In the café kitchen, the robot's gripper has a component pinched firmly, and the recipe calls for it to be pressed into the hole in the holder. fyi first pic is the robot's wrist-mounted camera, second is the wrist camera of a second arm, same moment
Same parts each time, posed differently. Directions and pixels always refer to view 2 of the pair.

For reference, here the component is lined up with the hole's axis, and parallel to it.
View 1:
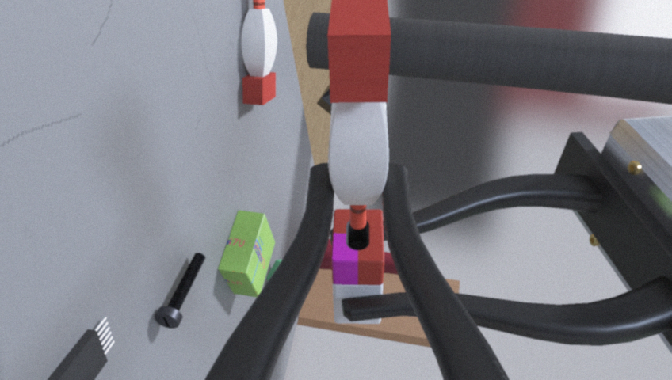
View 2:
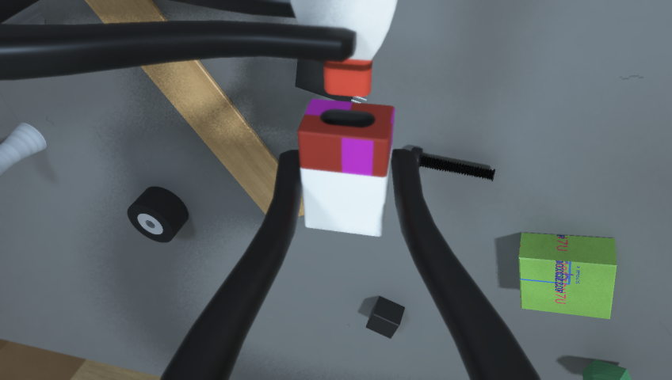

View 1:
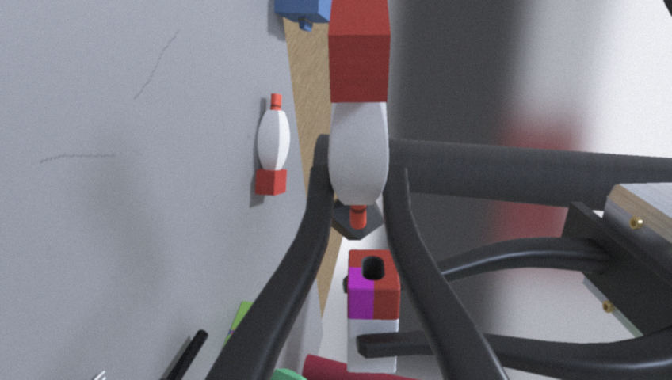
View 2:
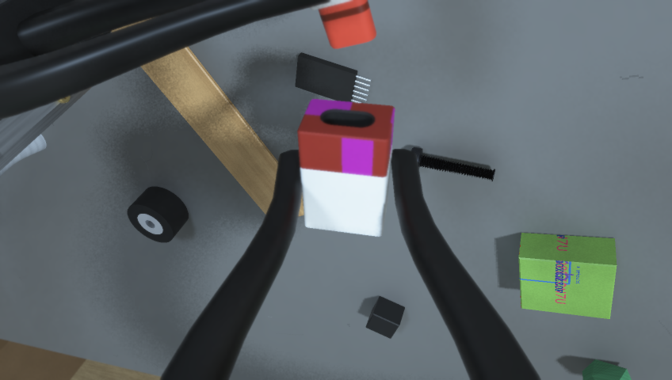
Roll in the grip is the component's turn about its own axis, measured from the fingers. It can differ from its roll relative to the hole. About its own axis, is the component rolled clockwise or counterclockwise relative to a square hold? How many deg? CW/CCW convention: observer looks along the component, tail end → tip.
0°
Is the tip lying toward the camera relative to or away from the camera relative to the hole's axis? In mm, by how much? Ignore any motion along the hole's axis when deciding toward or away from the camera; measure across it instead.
Away, 4.6 mm
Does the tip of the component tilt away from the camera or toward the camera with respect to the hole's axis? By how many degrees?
Toward, 3°
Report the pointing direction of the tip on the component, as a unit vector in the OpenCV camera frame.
[0.30, 0.75, 0.59]
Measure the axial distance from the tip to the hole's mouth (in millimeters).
17.6 mm

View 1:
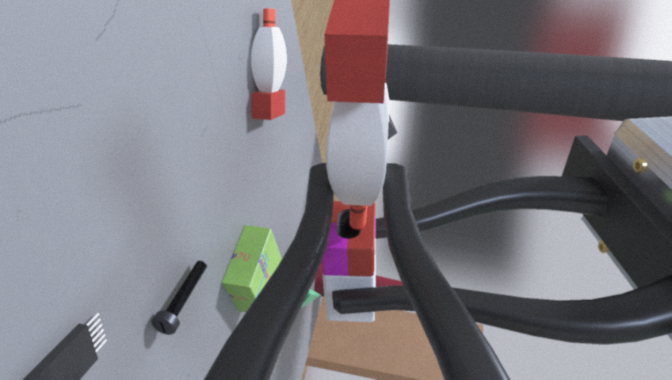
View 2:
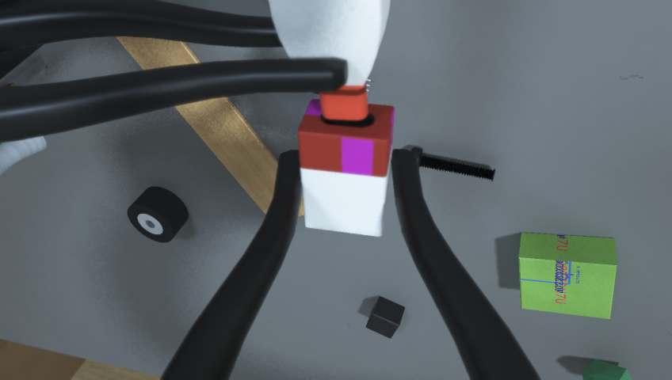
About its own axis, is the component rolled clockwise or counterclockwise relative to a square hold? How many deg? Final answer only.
Clockwise, 4°
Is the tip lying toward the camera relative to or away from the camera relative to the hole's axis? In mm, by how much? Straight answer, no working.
Toward, 2.8 mm
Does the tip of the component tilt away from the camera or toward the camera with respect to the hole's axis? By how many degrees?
Away, 1°
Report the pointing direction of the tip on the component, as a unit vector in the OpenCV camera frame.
[0.10, 0.73, 0.67]
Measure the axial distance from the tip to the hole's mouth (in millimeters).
2.9 mm
